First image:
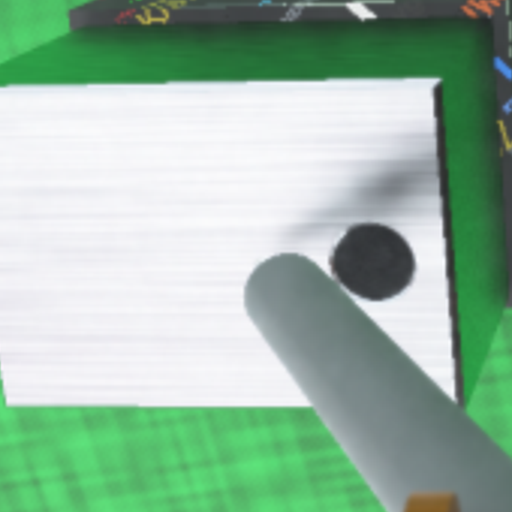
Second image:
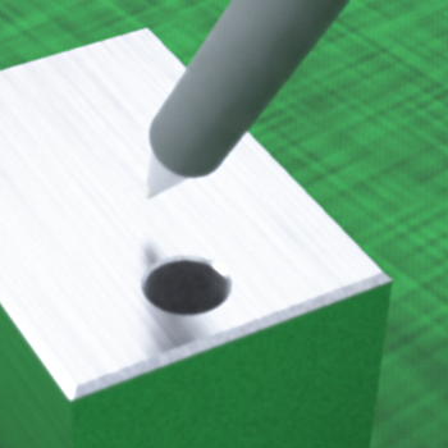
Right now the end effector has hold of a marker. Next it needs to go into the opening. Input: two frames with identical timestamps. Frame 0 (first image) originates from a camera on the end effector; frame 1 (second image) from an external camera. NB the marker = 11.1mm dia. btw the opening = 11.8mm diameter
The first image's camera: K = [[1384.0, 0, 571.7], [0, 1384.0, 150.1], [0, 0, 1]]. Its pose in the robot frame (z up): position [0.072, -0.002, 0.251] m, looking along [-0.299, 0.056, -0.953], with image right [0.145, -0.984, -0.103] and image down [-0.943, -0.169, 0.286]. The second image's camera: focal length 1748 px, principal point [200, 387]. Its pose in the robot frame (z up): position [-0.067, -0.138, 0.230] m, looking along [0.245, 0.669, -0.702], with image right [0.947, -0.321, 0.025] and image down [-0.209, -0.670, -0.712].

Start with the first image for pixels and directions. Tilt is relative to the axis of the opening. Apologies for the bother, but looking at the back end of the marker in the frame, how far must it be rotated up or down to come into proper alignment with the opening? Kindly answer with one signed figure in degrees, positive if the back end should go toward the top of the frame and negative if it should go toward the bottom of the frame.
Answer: -6°
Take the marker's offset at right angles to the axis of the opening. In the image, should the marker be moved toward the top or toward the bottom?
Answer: Bottom
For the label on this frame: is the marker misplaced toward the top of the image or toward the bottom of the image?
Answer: Top
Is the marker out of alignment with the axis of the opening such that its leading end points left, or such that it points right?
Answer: Left
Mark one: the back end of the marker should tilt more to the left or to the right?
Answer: left
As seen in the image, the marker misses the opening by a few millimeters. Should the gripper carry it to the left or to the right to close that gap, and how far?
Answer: To the right, 15 mm
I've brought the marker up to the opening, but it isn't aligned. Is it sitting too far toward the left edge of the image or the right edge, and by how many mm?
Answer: The left edge, 15 mm
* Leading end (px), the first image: [258, 261]
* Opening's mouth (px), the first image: [372, 264]
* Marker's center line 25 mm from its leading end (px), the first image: [299, 310]
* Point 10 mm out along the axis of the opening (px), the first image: [355, 291]
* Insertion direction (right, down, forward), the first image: [0.10, -0.29, 0.95]
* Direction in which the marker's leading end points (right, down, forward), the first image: [-0.41, -0.17, 0.90]
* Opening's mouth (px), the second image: [186, 284]
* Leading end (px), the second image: [147, 196]
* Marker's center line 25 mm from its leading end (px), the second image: [206, 114]
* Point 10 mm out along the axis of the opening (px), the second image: [187, 228]
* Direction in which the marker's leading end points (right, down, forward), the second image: [-0.33, 0.33, 0.88]
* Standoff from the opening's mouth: 4 mm
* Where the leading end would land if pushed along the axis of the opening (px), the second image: [147, 218]
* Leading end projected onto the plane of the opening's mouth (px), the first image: [267, 251]
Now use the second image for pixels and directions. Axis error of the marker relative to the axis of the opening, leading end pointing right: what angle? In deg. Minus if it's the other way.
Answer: -18
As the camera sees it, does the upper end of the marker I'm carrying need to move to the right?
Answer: No
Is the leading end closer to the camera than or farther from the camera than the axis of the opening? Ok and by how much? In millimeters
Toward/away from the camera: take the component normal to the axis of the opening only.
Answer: 14 mm farther
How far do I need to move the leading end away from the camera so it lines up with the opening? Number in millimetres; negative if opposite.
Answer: -14
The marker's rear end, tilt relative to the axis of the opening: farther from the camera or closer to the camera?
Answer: Closer
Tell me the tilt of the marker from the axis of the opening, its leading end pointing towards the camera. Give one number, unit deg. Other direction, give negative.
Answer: -25
